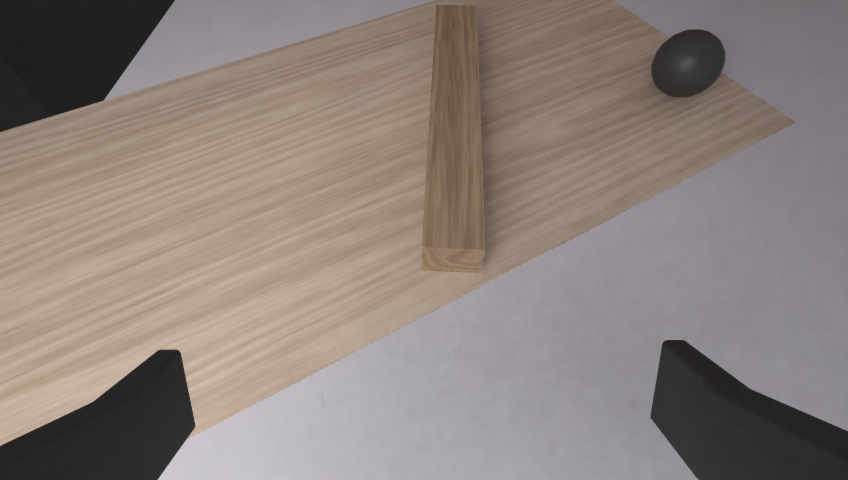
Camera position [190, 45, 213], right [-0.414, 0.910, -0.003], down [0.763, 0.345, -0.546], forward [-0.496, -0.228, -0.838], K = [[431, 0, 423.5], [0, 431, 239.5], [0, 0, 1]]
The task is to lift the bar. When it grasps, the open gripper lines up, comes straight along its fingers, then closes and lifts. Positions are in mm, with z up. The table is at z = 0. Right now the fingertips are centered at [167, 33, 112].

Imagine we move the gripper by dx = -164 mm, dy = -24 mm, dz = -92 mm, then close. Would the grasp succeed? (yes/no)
yes

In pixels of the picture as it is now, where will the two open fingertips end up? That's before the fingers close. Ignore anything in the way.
[411, 159] and [587, 156]

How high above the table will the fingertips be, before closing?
20 mm
